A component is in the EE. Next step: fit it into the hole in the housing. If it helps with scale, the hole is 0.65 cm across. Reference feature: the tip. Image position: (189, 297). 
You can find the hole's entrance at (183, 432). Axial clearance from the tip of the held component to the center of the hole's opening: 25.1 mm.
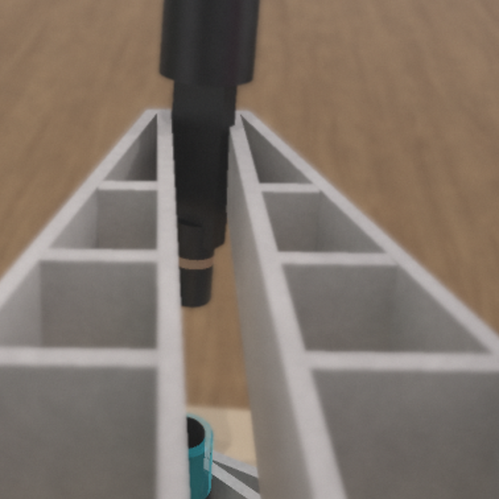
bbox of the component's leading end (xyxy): [167, 287, 211, 308]
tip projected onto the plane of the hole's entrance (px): (184, 438)
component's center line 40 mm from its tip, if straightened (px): (198, 28)
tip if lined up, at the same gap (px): (188, 292)
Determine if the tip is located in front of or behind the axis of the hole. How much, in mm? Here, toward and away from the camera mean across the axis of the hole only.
in front, 1 mm
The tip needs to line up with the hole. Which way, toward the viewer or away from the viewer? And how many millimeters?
away, 1 mm
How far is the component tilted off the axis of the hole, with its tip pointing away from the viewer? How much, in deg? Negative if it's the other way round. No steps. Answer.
-9
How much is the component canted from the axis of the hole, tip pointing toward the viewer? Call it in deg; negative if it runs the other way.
9
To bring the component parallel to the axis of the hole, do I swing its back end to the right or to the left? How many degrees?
left, 2 degrees
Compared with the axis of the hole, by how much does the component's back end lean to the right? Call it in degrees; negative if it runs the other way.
2
